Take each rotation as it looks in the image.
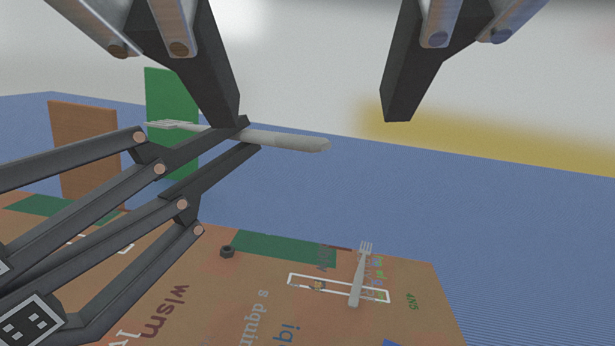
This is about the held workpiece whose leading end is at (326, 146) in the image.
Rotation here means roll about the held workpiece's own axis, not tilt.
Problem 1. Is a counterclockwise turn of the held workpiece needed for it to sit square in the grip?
yes
